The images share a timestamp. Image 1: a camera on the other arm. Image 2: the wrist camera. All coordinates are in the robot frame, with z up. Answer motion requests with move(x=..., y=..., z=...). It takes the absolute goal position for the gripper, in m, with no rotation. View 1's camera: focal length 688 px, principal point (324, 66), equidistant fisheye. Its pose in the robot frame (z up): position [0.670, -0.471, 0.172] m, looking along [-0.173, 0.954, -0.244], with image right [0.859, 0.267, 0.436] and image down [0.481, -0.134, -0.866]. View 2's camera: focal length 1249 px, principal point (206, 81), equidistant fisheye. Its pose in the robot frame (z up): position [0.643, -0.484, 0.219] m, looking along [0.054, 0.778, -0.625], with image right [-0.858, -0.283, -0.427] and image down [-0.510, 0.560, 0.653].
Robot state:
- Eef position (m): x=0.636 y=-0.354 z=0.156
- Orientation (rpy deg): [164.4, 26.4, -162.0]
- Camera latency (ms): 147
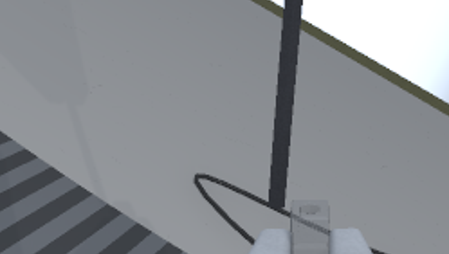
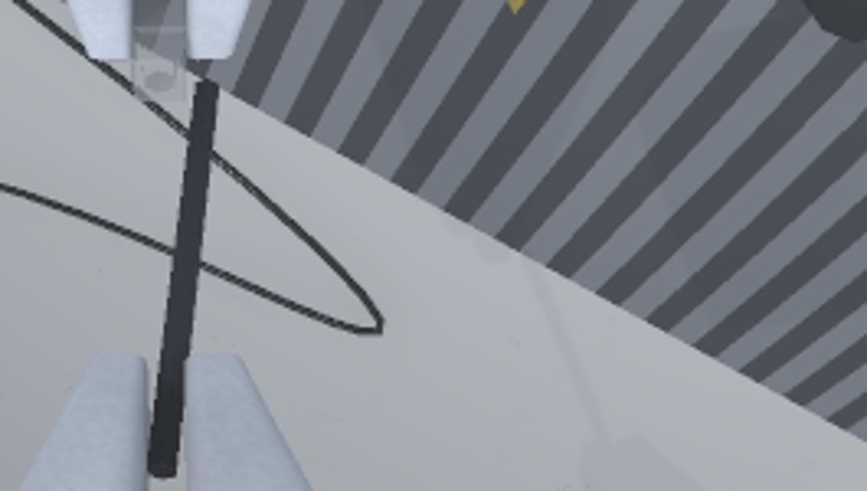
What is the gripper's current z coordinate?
0.156
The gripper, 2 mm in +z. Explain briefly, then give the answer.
Now at x=0.636 y=-0.354 z=0.156
Move by x=0.000 y=0.000 z=0.002
x: 0.636 + 0.000 = 0.636
y: -0.354 + 0.000 = -0.354
z: 0.156 + 0.002 = 0.158
=> move(x=0.636, y=-0.354, z=0.158)
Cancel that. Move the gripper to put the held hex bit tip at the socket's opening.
move(x=0.642, y=-0.352, z=0.158)
